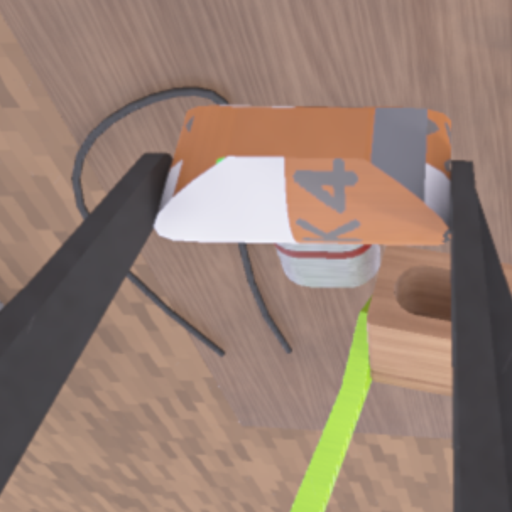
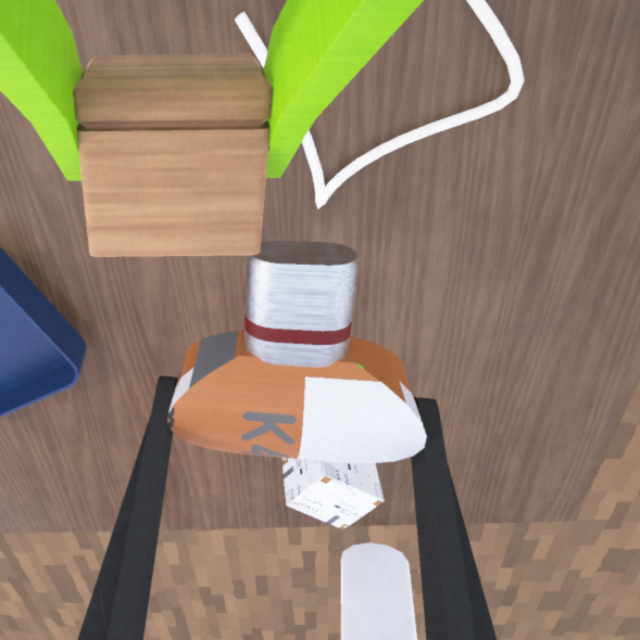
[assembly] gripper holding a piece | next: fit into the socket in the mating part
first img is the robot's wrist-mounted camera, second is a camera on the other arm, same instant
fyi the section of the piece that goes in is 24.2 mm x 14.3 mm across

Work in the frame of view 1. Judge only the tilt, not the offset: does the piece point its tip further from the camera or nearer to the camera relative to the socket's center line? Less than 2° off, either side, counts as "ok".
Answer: further
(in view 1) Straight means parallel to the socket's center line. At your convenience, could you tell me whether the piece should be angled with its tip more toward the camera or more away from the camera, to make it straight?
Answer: Toward
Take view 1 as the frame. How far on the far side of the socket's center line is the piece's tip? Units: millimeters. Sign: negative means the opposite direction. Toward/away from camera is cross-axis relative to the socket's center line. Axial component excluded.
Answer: +6.5
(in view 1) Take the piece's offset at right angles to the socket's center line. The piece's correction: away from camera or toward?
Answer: Toward the camera.
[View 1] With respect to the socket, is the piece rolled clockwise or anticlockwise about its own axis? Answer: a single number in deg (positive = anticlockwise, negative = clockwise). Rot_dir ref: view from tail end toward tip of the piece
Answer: +9
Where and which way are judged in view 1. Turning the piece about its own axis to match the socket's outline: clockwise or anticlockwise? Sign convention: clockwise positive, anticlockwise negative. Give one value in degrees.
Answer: +9
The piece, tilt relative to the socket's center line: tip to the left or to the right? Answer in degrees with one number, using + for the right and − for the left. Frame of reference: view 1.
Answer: +2
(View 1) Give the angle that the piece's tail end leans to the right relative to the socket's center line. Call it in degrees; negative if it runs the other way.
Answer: -2
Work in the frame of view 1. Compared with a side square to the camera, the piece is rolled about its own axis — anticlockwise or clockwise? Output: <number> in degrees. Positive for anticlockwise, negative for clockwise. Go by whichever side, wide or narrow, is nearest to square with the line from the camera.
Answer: -18
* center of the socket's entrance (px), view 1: [442, 293]
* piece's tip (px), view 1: [332, 261]
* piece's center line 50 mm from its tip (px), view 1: [302, 141]
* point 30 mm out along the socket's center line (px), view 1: [448, 221]
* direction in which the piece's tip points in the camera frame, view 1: [0.02, 0.60, 0.80]
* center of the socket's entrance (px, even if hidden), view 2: [174, 229]
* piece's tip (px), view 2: [302, 252]
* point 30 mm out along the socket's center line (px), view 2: [175, 341]
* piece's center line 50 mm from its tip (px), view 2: [288, 433]
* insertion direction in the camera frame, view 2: [-0.01, -0.83, -0.56]
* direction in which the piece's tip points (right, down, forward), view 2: [-0.03, -0.89, -0.46]
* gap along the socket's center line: 5.9 mm
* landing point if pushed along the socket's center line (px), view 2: [306, 227]
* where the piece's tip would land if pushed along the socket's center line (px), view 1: [333, 274]
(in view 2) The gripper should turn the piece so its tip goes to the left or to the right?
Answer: So the tip goes to the right.
